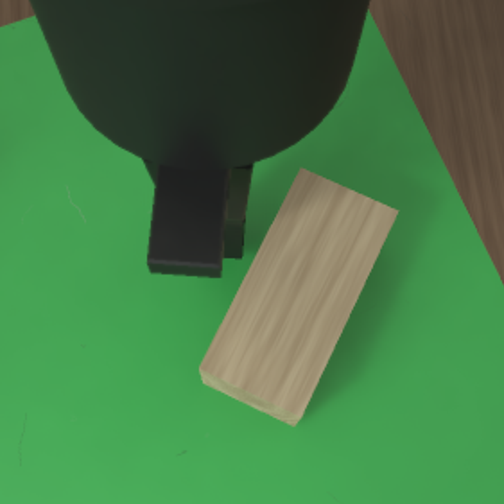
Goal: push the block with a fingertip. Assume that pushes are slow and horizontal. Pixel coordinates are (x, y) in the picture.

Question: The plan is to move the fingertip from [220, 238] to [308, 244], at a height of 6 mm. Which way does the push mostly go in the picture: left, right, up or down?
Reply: right

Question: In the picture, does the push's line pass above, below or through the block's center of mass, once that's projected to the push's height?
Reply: Above it

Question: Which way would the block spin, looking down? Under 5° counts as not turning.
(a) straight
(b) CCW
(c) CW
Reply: c
